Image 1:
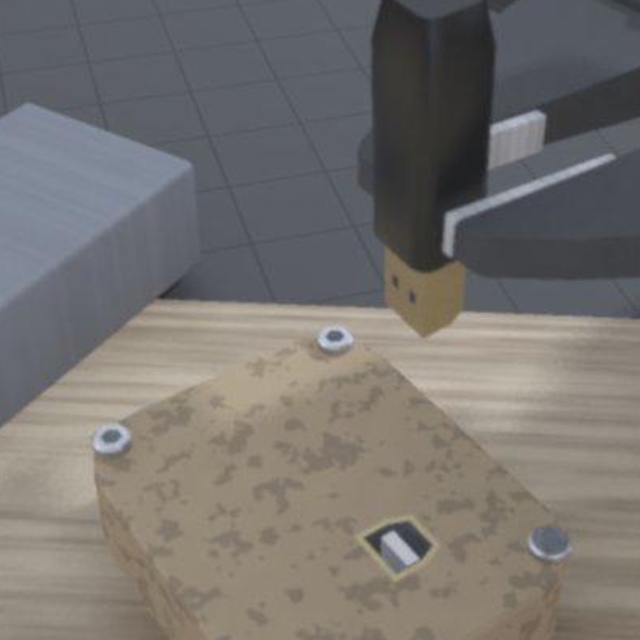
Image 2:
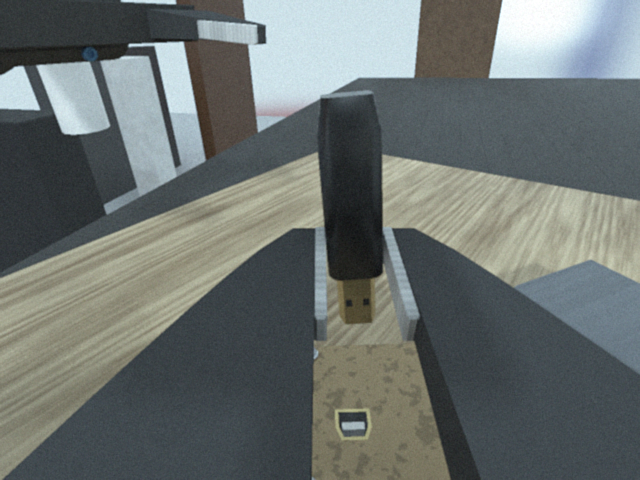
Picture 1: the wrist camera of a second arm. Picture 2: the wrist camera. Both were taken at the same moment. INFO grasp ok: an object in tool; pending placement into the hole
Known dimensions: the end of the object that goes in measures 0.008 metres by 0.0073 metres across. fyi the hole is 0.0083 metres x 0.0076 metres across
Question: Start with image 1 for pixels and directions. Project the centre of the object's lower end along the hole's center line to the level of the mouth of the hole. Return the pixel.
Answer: (414, 536)
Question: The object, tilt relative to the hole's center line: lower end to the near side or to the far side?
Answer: Far side
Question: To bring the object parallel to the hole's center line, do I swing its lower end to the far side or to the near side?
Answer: Near side
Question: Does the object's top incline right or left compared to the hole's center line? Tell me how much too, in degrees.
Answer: Left, 1.3°
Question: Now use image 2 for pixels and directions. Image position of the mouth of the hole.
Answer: (353, 424)
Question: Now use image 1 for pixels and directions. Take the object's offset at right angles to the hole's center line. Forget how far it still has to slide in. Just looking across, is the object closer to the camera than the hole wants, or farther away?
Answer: farther away
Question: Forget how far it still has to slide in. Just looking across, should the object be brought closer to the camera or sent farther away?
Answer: closer
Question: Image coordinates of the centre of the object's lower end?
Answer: (426, 310)
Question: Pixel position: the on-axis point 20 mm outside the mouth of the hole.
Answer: (404, 448)
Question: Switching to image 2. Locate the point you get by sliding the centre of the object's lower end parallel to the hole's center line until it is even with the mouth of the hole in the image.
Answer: (354, 432)
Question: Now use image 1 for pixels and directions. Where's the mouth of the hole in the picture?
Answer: (400, 544)
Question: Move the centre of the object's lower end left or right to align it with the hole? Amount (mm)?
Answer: Left, 2 mm
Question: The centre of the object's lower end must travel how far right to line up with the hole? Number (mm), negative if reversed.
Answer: -2
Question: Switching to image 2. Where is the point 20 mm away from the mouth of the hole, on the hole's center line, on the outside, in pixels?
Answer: (354, 376)
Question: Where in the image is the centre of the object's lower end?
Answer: (357, 314)
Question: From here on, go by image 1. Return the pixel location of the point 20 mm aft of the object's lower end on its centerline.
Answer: (429, 187)
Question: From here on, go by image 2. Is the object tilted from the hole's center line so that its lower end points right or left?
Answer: Right
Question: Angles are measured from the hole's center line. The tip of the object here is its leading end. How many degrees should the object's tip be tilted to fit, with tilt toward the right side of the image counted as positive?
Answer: -3.5°
